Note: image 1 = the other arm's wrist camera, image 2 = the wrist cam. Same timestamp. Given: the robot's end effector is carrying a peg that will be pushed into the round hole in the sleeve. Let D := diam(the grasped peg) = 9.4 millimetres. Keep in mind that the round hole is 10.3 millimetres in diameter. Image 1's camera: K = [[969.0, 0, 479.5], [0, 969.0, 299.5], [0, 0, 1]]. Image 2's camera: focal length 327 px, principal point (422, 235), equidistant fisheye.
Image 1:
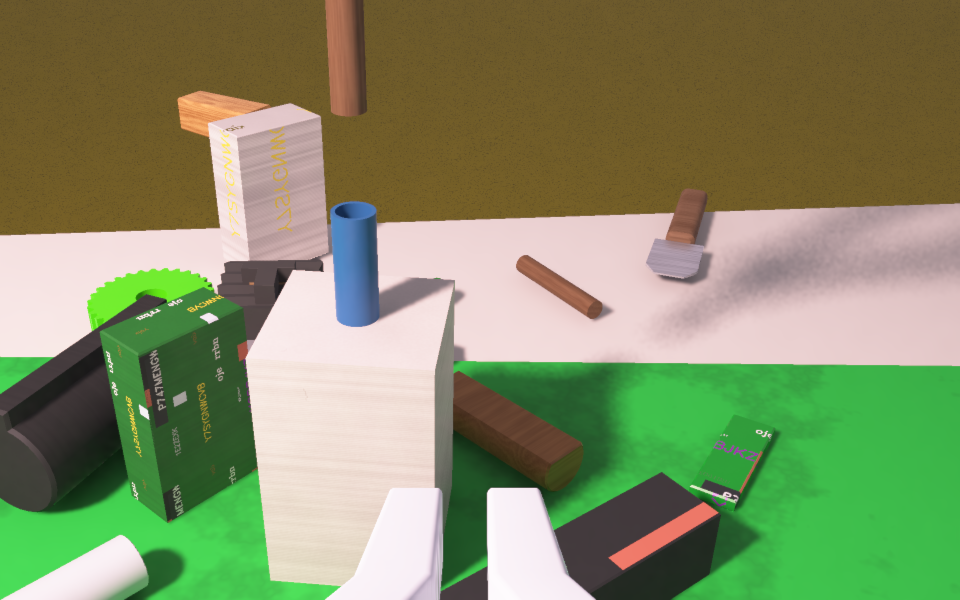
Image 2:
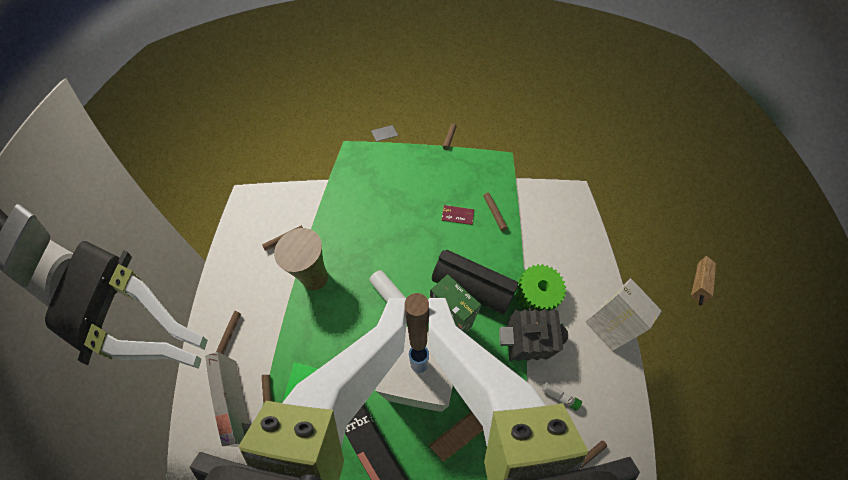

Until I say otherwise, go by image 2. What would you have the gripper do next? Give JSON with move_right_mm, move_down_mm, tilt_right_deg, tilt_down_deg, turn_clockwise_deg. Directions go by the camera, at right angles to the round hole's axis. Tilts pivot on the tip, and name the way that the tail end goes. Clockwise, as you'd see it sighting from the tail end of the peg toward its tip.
{"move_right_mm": 0.0, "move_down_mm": 0.0, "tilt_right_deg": 0, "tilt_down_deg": 0, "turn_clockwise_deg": 0}
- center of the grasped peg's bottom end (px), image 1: (349, 110)
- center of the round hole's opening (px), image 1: (353, 210)
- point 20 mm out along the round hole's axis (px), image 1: (350, 142)
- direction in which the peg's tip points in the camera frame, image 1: [-0.02, 0.87, 0.49]
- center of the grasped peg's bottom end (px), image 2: (418, 342)
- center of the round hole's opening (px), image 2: (418, 353)
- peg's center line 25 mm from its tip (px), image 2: (417, 328)
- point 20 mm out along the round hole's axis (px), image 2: (418, 346)
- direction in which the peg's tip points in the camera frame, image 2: [0.00, 0.56, 0.83]
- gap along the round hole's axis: 28.8 mm
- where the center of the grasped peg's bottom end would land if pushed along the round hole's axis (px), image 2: (418, 353)
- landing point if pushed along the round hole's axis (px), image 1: (353, 210)
